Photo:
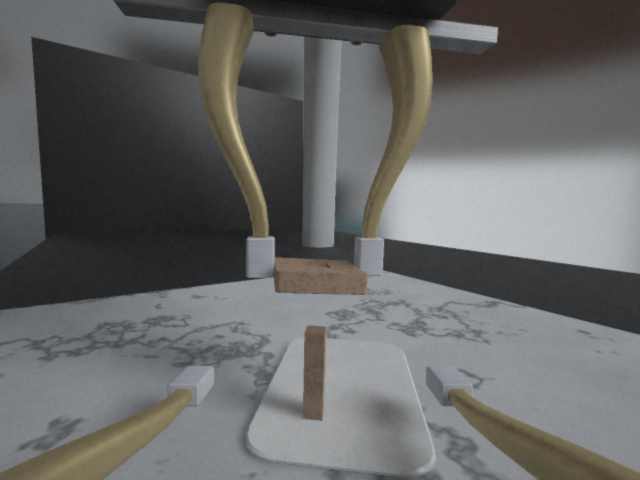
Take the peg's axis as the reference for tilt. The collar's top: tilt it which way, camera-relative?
Toward the camera.
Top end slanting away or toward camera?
away
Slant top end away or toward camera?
toward
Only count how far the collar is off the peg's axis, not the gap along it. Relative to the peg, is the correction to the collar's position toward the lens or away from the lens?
Toward the lens
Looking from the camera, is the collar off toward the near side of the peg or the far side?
Far side
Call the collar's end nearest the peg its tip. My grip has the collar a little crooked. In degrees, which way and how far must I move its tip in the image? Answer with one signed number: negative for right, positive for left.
-2.5°
